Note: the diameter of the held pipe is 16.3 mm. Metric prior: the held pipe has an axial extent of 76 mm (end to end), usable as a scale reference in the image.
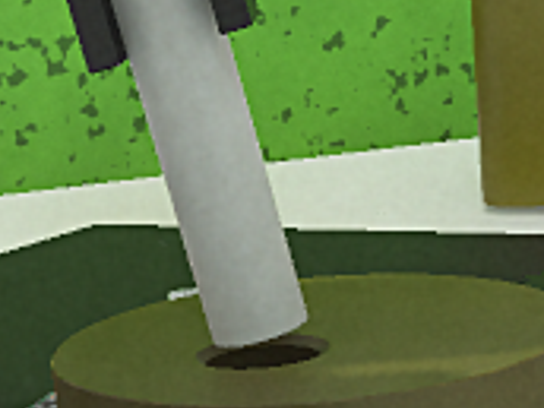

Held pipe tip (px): (260, 329)
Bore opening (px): (262, 350)
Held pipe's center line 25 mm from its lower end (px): (219, 186)
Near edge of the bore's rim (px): (263, 365)
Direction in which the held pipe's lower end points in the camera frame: [0.29, 0.93, 0.24]
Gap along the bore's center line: 4 mm
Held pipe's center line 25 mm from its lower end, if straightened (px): (246, 181)
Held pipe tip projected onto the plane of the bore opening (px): (262, 350)
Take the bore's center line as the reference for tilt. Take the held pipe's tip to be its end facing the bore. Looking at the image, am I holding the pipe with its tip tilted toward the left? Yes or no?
No
